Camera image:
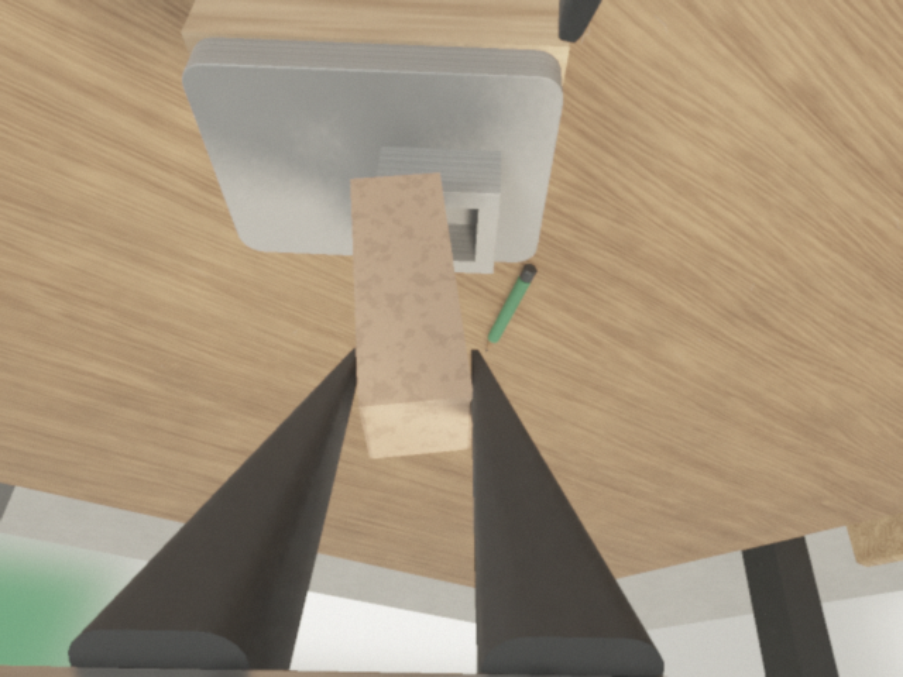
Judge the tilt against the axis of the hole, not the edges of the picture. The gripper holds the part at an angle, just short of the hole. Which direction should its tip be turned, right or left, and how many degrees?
Right, 9 degrees
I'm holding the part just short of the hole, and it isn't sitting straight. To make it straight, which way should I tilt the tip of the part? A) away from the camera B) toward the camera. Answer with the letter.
B
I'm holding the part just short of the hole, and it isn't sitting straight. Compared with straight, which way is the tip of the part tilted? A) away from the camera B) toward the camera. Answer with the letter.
A
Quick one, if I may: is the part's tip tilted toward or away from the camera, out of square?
Away
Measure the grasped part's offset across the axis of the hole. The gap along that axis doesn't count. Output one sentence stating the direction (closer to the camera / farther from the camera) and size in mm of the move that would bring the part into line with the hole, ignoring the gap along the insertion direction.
Move it 24.4 mm farther from the camera.
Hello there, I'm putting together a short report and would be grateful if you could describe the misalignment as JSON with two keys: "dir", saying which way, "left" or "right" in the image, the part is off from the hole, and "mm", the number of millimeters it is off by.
{"dir": "left", "mm": 12.7}
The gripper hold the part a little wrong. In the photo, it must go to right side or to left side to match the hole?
Right side
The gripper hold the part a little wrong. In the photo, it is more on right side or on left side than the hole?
Left side
